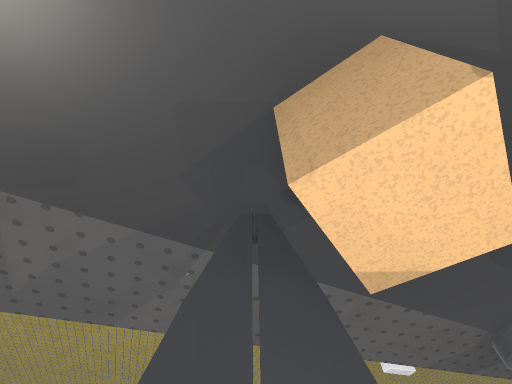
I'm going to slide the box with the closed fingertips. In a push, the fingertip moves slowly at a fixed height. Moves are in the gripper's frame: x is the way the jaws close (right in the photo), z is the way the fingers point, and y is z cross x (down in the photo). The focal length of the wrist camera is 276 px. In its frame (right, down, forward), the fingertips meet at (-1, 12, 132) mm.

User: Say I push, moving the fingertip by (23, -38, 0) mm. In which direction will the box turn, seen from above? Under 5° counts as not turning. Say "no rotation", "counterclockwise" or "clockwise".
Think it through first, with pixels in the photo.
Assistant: The push goes from (254, 217) to (311, 144).
In the photo, it goes mostly up.
The center of mass is at (376, 162). Projected to the push's height, it's at (370, 154).
The push's line passes left of the center of mass.
Pushing up, left of the center of mass, turns it clockwise.
Answer: clockwise

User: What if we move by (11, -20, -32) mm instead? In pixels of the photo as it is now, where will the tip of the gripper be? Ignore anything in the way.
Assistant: (287, 233)
